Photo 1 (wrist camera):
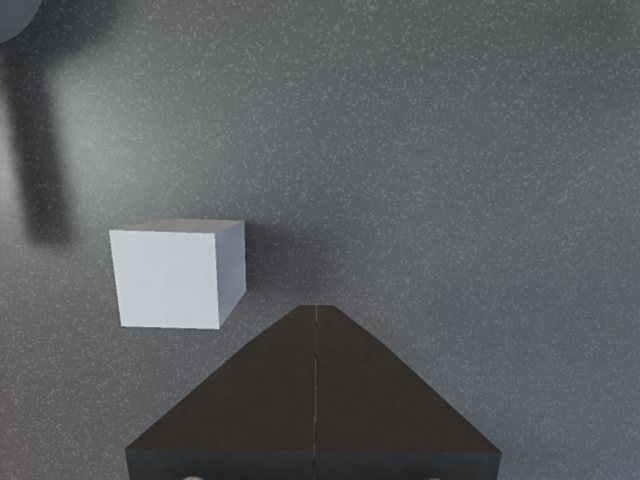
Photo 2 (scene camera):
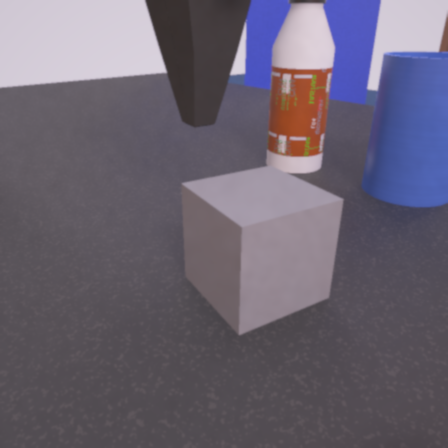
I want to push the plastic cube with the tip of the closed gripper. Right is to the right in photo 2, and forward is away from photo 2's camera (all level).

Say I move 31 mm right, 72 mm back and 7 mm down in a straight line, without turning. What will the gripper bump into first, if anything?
Nothing
